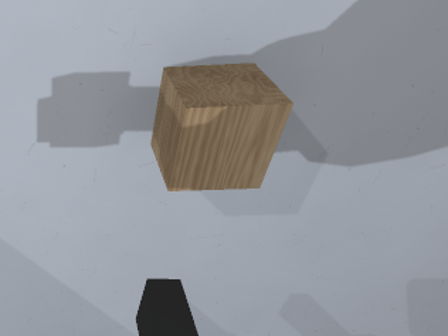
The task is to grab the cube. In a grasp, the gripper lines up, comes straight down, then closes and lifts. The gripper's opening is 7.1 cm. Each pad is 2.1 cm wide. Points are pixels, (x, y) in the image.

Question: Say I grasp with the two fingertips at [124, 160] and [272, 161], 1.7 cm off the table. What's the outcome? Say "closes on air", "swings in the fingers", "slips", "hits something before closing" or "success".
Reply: success
